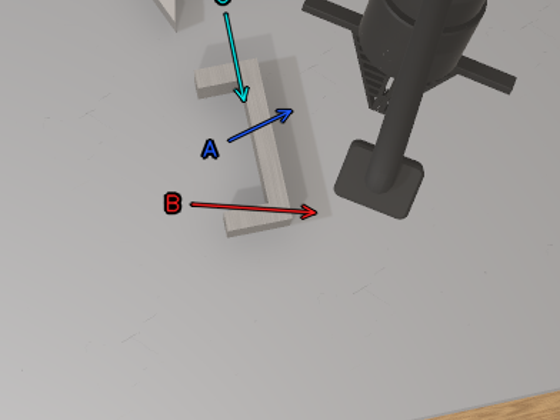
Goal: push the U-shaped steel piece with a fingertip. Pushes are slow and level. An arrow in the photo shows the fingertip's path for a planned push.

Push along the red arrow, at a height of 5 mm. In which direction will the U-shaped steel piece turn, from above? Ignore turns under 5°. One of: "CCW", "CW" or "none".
CCW
